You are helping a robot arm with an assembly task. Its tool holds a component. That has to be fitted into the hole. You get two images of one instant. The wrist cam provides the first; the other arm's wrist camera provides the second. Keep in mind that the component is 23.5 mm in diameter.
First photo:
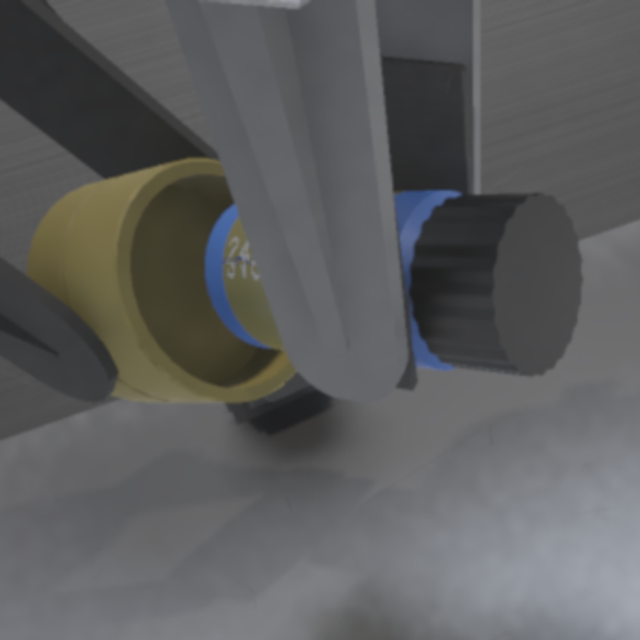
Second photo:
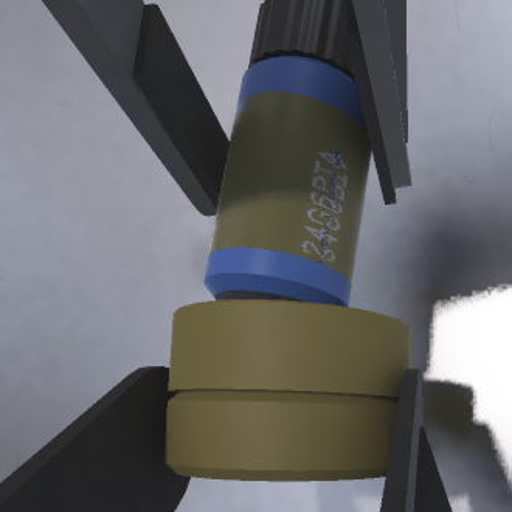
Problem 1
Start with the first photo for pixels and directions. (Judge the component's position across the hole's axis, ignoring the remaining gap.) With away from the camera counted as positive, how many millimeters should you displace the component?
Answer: -4.2 mm

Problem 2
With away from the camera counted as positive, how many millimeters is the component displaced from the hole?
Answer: 4.2 mm

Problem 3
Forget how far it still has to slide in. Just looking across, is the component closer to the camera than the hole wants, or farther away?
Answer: farther away

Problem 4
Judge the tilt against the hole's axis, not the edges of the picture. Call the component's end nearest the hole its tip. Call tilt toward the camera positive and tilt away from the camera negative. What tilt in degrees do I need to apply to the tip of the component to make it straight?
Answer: +2°

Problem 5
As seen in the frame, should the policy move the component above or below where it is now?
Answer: Below

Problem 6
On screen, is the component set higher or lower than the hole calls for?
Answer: higher

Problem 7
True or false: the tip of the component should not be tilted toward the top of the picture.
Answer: True

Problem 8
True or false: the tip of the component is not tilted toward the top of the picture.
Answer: False

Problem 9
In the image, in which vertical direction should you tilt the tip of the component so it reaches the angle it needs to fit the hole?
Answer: Down
